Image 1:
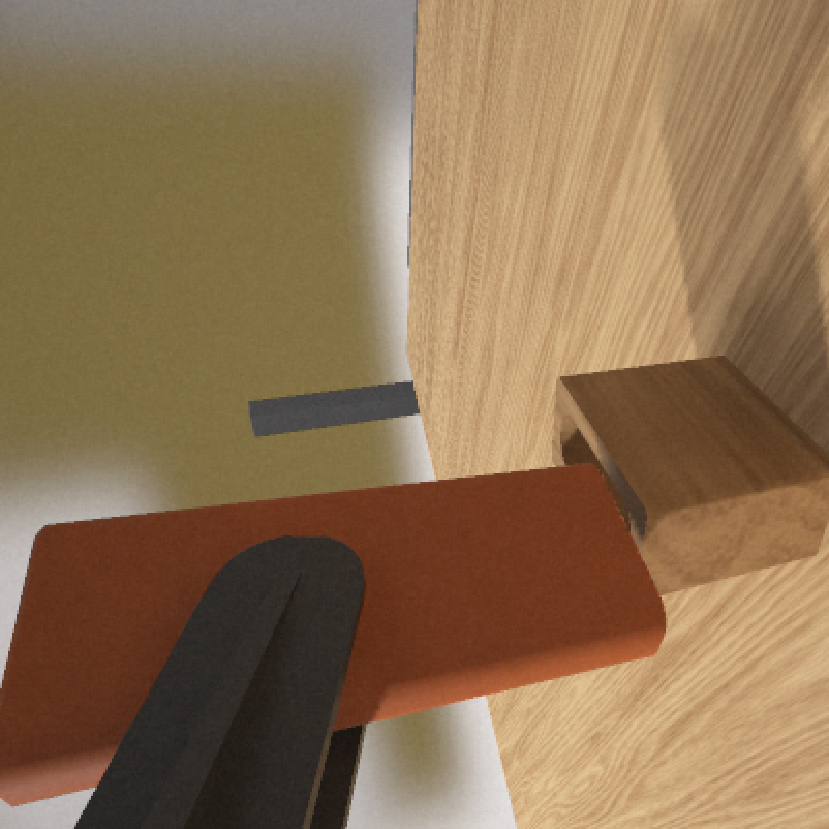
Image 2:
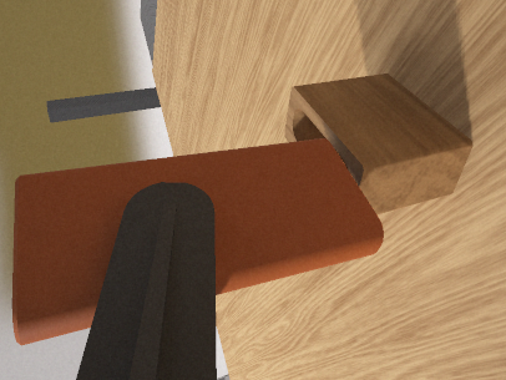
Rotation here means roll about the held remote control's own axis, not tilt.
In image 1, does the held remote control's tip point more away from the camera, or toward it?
Away
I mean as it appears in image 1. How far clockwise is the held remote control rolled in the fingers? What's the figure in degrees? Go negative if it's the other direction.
9.2
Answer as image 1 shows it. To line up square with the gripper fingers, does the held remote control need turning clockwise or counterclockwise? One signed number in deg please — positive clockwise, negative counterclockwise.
-9.2
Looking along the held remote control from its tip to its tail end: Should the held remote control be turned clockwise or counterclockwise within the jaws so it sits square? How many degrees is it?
Clockwise, 9.2°
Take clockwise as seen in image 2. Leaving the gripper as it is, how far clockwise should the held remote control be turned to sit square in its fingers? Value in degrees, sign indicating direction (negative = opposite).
-9.2
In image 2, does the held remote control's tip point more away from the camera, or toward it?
Away
